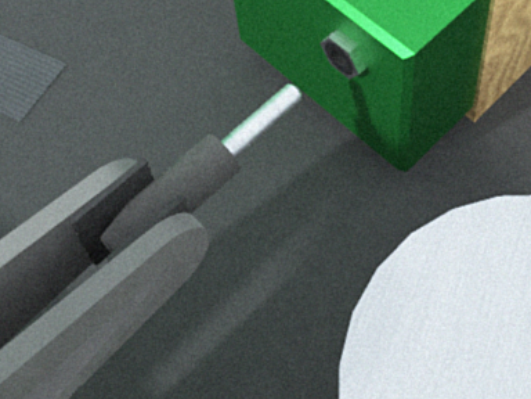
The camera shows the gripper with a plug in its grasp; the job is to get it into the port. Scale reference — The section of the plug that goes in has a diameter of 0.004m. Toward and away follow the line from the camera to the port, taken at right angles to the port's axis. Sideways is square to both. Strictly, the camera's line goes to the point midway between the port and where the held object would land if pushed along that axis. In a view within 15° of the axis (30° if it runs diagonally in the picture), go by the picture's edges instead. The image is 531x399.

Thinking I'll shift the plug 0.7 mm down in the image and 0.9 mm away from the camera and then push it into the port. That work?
Not yet. That move goes the wrong way. Move the plug 0.7 mm down in the image and 0.9 mm toward the camera. Then slide it straight in.
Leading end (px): (296, 90)
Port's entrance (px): (339, 58)
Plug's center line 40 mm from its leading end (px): (125, 238)
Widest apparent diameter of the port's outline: 22 px
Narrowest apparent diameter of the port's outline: 9 px
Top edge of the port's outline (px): (331, 50)
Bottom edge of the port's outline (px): (346, 67)
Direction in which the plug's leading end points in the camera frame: [0.68, -0.58, 0.45]
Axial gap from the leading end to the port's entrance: 10.3 mm
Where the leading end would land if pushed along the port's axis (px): (335, 56)
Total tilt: 0°
